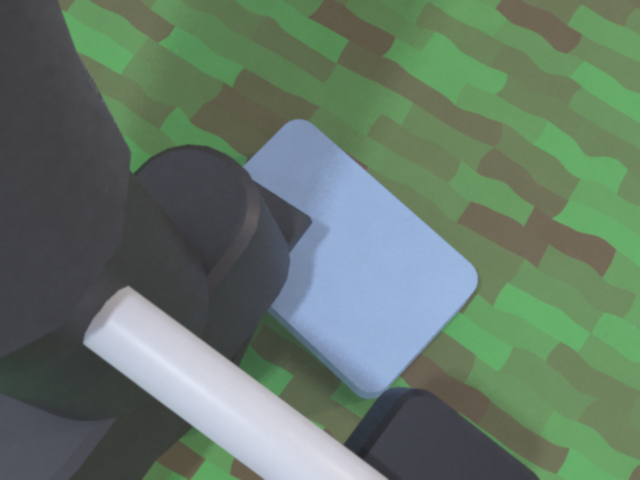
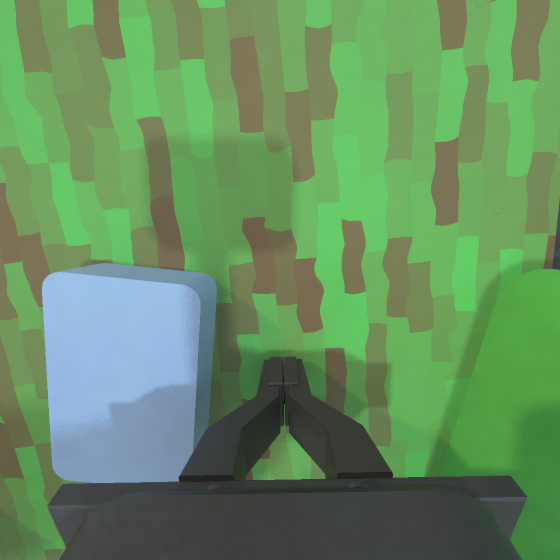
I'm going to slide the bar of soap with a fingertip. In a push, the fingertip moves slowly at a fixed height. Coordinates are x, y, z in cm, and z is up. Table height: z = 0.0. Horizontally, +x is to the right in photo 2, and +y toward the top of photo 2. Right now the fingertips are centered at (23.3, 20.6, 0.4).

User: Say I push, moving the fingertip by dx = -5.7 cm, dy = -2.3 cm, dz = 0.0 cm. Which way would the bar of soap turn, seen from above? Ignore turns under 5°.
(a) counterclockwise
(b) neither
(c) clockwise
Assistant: c

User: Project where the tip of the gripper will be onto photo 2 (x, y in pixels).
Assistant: (164, 421)
